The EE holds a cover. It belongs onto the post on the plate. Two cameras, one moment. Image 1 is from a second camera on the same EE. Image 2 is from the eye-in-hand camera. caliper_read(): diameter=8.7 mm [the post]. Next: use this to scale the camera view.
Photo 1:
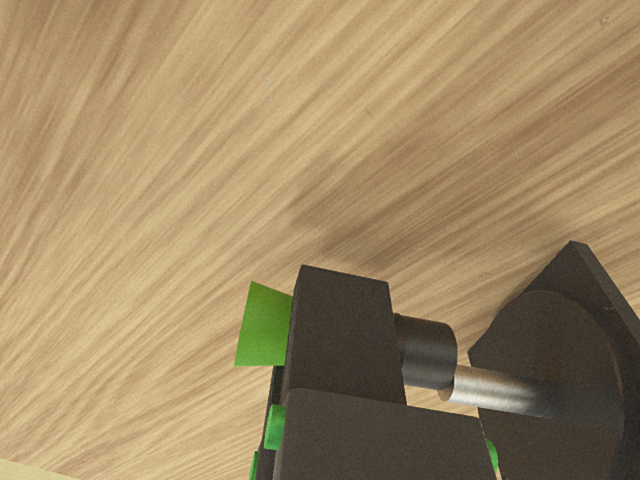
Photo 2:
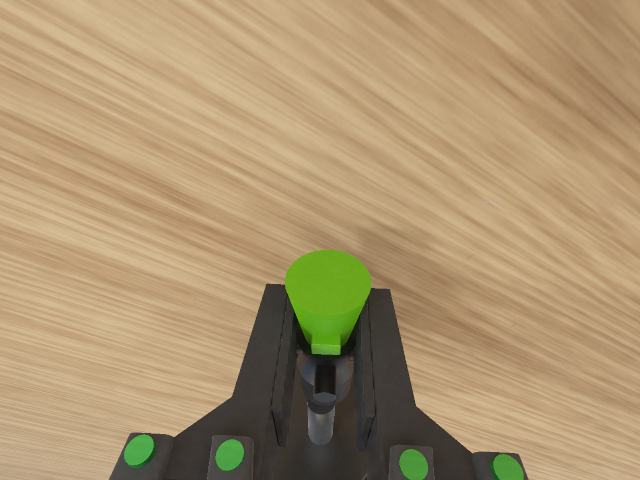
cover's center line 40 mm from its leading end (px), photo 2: (327, 302)
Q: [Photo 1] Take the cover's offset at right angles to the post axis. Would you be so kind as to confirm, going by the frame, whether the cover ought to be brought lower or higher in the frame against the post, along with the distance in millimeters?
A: Lower, 5.6 mm
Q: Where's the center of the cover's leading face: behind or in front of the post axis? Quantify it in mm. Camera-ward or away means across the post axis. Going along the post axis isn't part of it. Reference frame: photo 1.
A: behind, 2.3 mm
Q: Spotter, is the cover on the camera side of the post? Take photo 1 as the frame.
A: No
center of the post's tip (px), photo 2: (321, 399)
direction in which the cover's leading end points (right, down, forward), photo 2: [0.00, 0.74, 0.68]
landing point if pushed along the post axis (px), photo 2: (325, 380)
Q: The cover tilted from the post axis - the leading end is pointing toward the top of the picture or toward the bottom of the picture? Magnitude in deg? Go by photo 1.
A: up, 1 degree
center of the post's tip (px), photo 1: (444, 381)
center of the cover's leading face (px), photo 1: (441, 355)
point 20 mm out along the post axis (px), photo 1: (362, 367)
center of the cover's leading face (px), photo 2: (325, 380)
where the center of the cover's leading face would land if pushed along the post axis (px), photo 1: (442, 356)
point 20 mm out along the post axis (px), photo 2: (321, 366)
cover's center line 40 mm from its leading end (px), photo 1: (278, 328)
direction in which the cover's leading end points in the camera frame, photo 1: [0.97, 0.20, 0.13]
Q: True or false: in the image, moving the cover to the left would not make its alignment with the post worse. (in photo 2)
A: True
